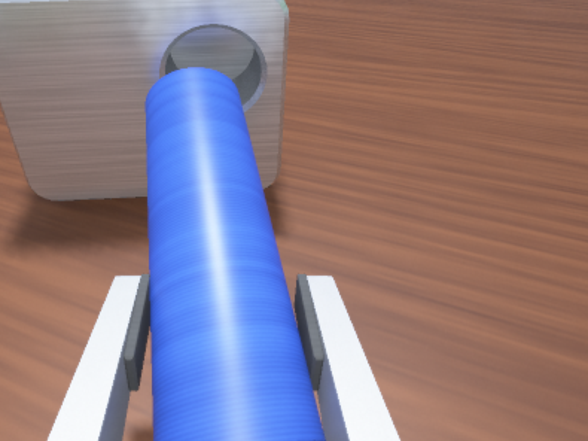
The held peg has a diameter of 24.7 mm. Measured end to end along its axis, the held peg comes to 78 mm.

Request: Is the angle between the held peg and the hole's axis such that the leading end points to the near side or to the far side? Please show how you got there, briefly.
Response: If it were straight, the held peg would be seen about 30° from end-on
It's seen about 43° from end-on
Its back end leans 43 - 30 = 13° to the far side, so its leading end points to the near side
Answer: Near side
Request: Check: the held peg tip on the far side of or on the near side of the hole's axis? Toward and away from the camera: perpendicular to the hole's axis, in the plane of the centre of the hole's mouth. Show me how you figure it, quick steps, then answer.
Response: Leading end at (192, 99), hole at (213, 75)
Gap along the axis ≈ 5.3 mm
Pushed straight in, it lands at (192, 89)
Its miss has a component of 13.9 px to the far side
Scale that way ≈ 3.27 px/mm
Offset = 13.9 / 3.27 = 4.3 mm
Answer: Far side
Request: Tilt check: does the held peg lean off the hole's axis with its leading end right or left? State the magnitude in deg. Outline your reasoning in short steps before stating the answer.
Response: Leading end at (192, 99)
50 mm back along its center line: (217, 284)
If it were straight, that would be at (186, 248)
The difference has a component of 31.3 px right
At about 5.74 px/mm, that's 31.3 / 5.74 = 5.5 mm
Its back end leans asin(5.5 / 50) = 6° that way, so its leading end points left
Answer: Left, 6°
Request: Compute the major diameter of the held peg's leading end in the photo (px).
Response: 78 px
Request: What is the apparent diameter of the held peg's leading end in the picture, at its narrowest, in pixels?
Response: 57 px
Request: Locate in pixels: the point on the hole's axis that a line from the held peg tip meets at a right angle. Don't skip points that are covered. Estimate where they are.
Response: (214, 85)
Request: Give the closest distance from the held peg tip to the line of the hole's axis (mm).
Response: 7.1 mm
